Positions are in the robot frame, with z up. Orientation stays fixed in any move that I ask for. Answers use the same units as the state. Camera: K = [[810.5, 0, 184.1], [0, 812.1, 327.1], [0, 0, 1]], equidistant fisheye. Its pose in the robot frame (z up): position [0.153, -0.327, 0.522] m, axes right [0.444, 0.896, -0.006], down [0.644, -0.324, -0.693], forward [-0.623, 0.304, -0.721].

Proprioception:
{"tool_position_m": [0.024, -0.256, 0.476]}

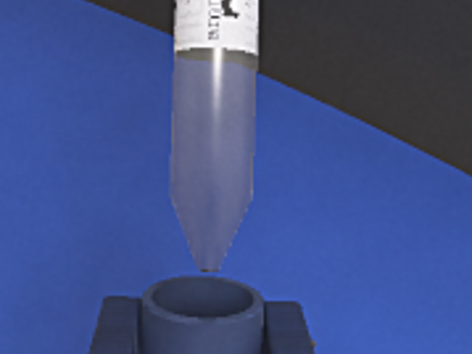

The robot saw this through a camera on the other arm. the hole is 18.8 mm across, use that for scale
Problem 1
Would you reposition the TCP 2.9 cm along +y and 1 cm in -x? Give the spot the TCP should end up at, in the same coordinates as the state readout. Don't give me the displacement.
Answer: [0.014, -0.227, 0.476]
